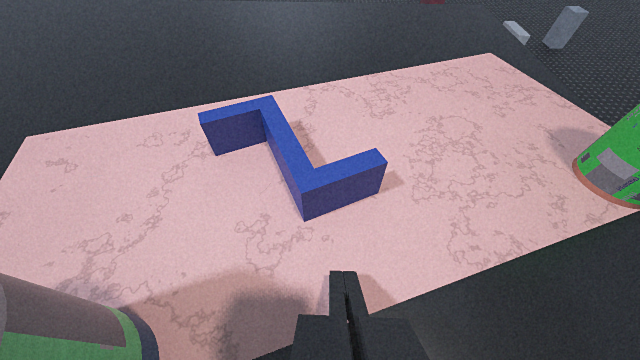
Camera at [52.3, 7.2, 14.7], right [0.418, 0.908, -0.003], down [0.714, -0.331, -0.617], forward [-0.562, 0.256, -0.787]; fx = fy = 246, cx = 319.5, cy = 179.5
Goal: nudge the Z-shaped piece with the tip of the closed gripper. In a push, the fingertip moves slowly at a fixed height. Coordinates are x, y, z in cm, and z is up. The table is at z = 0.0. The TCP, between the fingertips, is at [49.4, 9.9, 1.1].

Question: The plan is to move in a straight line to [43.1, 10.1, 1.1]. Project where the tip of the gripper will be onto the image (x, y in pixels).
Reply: [301, 192]

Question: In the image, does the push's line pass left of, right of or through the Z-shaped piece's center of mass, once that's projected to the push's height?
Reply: Through it

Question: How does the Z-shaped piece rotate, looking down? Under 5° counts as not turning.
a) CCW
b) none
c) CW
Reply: b

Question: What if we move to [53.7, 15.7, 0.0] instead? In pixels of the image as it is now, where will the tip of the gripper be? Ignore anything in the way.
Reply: [477, 317]

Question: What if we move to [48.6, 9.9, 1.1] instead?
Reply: [335, 269]
